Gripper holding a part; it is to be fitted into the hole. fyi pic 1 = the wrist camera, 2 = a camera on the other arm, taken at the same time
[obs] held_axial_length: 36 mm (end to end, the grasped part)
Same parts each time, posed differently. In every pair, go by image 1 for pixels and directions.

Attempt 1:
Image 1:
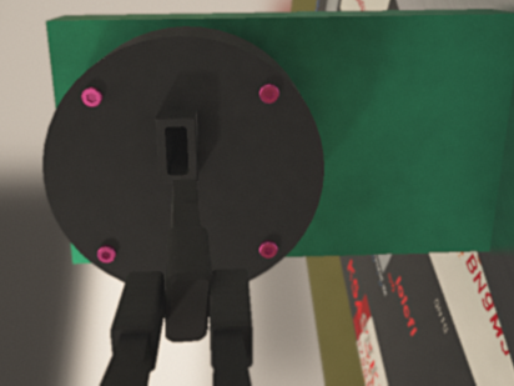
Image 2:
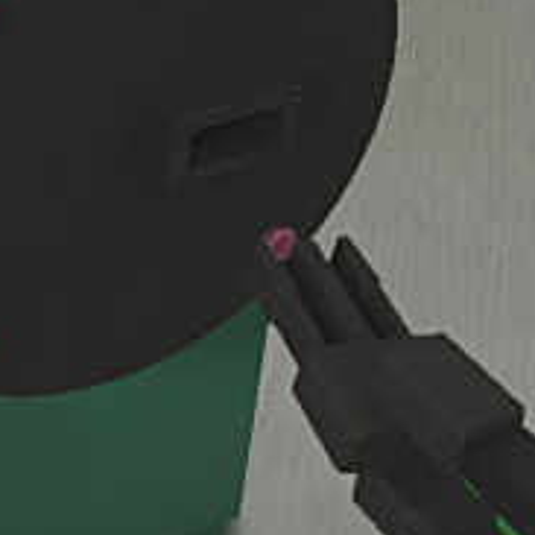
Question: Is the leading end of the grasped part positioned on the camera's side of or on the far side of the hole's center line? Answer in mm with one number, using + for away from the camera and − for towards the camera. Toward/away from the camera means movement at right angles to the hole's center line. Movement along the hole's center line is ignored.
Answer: 4.0
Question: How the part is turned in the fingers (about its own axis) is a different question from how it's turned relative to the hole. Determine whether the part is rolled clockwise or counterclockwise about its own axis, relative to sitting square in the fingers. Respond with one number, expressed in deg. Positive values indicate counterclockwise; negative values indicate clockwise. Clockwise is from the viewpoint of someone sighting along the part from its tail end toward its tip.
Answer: -6
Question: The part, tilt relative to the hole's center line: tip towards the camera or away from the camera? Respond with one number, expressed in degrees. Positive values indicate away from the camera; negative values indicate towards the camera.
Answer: -8
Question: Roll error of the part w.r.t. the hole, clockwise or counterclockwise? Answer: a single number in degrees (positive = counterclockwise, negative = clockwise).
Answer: -5

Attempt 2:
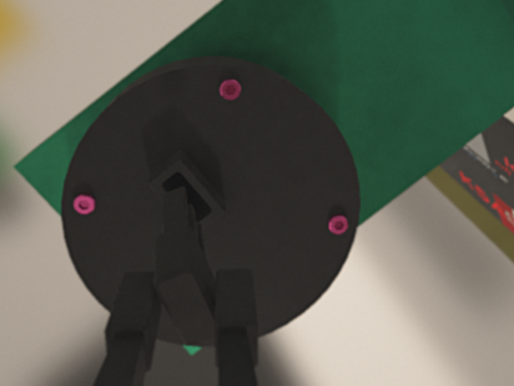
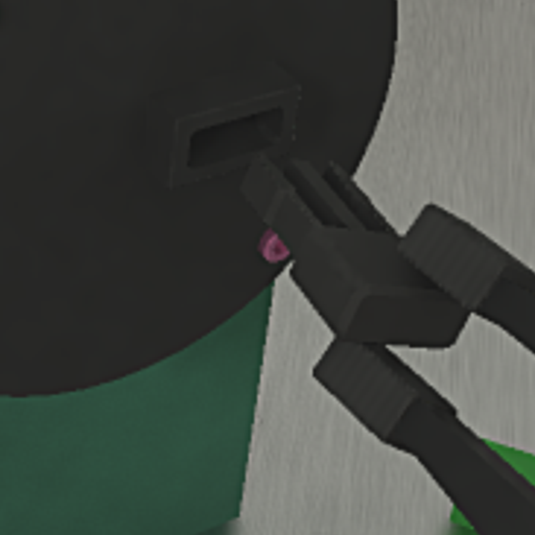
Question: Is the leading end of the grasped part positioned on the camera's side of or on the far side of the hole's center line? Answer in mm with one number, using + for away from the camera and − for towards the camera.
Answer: -1.2
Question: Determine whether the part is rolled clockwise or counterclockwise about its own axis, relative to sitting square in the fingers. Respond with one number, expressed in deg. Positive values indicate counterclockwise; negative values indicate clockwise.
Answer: 18
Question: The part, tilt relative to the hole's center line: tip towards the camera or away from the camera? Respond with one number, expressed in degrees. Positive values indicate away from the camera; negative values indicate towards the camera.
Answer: -8
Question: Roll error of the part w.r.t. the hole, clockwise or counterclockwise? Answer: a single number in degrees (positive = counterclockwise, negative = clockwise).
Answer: -18

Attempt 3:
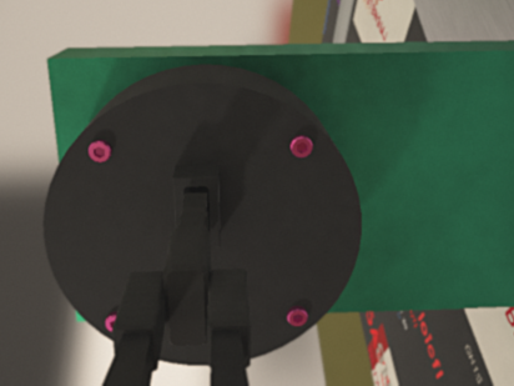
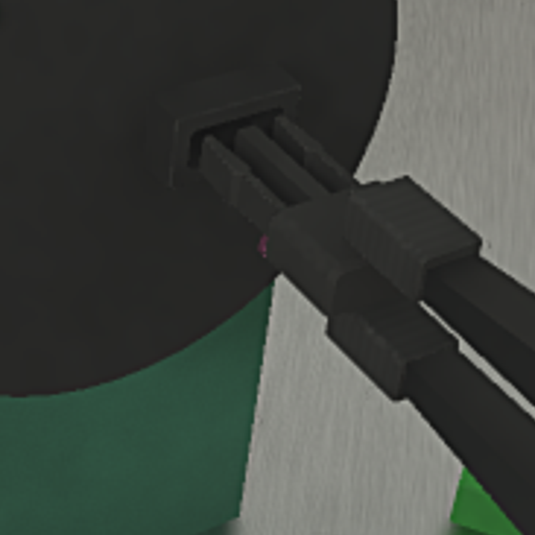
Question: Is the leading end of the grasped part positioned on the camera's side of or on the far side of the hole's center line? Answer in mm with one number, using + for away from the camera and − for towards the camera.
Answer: 0.0
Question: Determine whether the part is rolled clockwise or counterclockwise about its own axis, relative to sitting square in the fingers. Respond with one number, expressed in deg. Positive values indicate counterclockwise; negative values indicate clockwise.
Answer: 0
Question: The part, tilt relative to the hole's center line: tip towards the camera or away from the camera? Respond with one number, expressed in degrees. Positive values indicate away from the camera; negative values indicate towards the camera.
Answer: 0
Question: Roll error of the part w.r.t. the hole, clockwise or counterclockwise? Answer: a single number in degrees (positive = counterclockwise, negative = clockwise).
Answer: 0

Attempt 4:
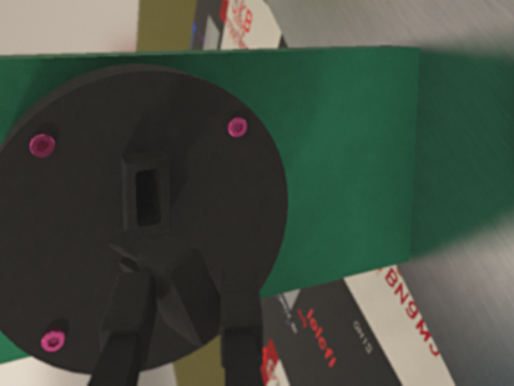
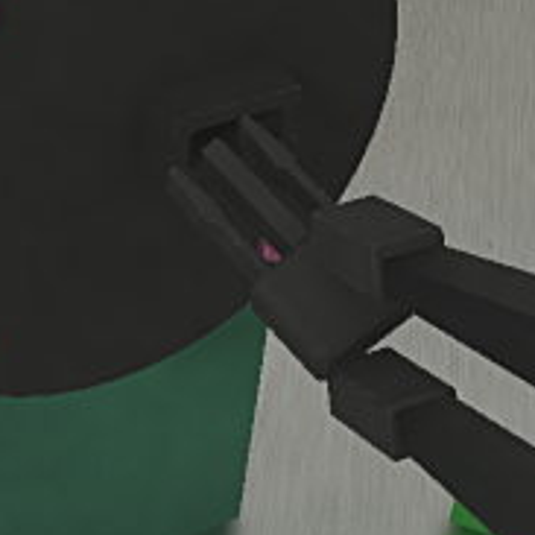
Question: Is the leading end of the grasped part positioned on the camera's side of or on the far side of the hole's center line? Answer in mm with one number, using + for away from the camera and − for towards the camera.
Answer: 9.8
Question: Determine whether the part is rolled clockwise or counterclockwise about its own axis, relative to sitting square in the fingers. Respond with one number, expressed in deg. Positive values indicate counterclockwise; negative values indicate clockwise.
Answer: 25
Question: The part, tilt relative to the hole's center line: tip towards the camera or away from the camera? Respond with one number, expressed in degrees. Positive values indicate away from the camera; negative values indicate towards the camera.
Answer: 5
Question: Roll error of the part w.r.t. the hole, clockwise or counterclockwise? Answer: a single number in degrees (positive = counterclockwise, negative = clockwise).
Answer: 20
